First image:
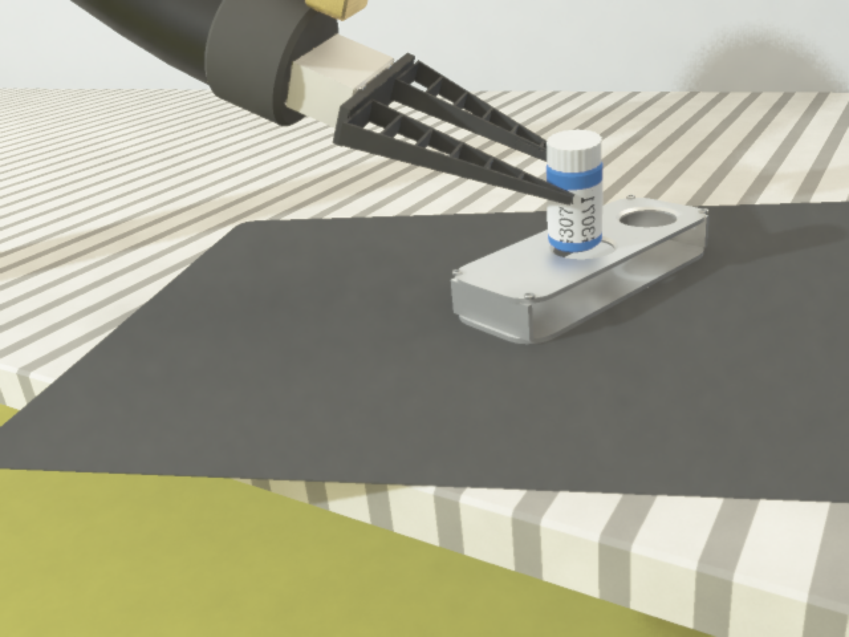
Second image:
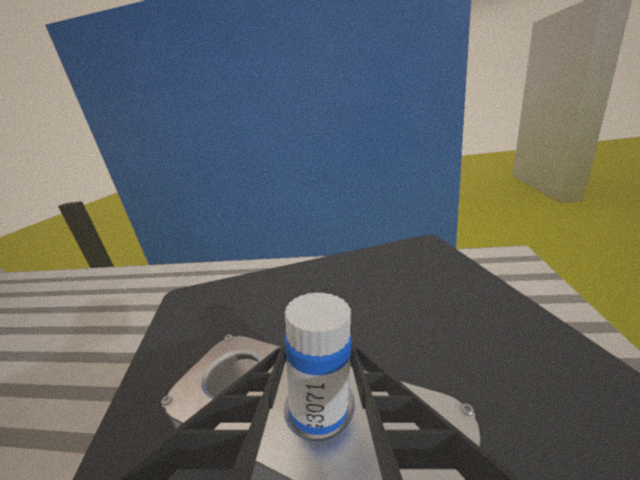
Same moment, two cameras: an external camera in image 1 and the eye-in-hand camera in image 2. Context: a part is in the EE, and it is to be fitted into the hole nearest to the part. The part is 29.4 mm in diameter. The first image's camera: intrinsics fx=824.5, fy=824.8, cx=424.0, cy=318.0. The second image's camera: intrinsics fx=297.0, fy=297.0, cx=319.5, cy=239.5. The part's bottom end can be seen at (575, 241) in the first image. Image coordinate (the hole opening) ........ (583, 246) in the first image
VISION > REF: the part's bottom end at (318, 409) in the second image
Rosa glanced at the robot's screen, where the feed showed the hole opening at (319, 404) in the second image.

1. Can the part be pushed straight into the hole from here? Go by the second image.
Not yet. Swing the part's rear end 8 degrees left, pivoting on its leading end. Move the part 4.7 mm farther from the camera. Then push it straight in.
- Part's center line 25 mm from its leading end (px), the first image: (574, 200)
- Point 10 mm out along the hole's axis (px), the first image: (583, 229)
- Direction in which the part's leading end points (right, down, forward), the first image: [0.11, 0.83, 0.55]
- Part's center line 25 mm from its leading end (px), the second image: (318, 371)
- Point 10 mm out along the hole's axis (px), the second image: (316, 390)
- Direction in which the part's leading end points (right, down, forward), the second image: [0.00, 0.93, 0.38]
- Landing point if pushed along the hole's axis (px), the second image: (319, 412)
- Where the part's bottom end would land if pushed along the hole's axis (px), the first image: (575, 246)
